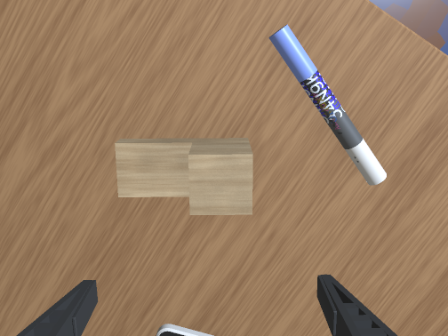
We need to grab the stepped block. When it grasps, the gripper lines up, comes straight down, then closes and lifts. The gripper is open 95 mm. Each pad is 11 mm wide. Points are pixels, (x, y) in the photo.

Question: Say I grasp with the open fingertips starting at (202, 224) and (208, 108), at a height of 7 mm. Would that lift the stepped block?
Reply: Yes.
